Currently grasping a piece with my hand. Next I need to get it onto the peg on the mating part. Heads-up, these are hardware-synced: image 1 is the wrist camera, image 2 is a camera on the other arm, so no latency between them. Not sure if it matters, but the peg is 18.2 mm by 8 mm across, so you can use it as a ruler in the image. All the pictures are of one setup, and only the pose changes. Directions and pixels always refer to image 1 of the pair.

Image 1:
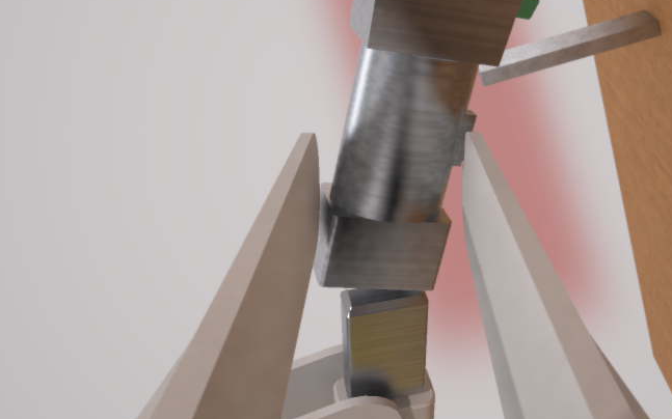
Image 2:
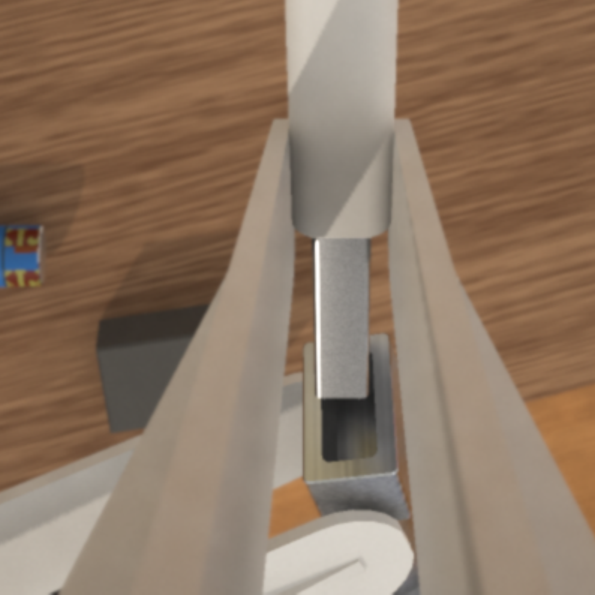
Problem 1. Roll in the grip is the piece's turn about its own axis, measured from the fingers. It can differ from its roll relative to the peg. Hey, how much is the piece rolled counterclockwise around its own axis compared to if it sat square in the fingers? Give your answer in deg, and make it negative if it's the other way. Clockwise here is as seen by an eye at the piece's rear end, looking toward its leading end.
14.9
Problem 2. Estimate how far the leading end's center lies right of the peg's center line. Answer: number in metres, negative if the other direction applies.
-0.0030
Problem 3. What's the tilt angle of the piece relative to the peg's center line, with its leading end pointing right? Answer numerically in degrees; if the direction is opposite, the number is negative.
-12.1
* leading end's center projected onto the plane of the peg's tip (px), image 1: [370, 291]
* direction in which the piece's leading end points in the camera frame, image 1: [-0.22, 0.92, 0.34]

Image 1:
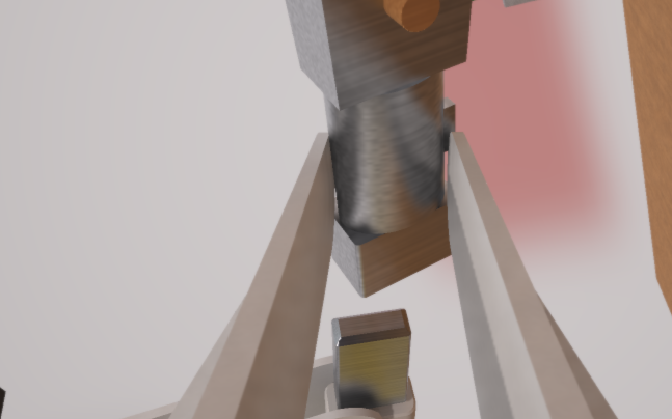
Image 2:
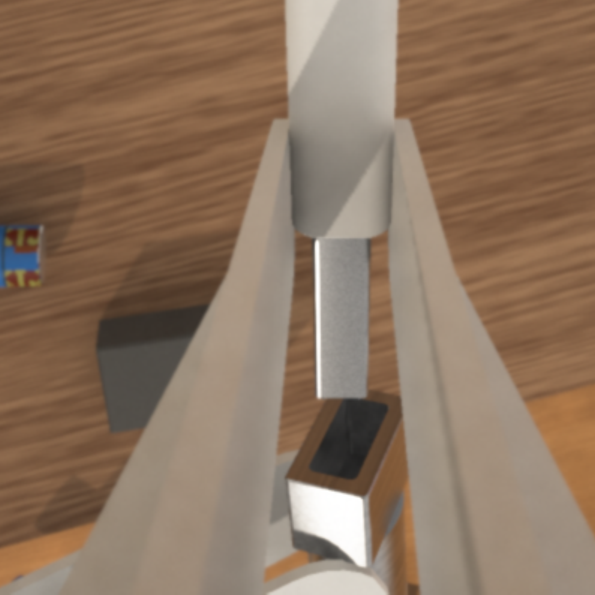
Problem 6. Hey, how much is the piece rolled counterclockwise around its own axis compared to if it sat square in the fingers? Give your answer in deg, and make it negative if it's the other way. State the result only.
30.5
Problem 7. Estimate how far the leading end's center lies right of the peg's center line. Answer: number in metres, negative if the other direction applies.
0.0050
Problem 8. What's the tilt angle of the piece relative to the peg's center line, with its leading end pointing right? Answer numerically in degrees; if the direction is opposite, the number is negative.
4.3
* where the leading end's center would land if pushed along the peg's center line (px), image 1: [392, 314]
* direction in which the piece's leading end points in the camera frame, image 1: [0.04, 0.78, 0.63]

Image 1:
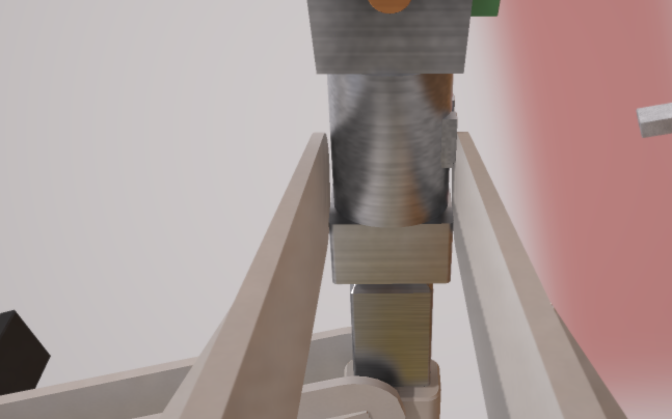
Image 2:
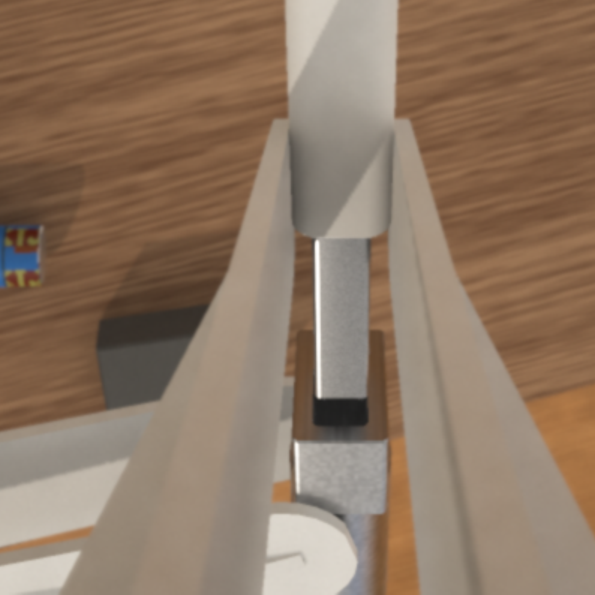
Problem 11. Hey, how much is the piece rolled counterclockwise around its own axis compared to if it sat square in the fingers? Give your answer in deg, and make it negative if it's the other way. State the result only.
0.0
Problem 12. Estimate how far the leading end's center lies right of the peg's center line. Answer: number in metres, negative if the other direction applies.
0.0000
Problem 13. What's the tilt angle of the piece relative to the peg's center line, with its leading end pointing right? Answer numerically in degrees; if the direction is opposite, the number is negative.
0.0
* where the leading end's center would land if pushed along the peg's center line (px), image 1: [391, 276]
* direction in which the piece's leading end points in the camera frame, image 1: [0.00, 0.85, 0.53]
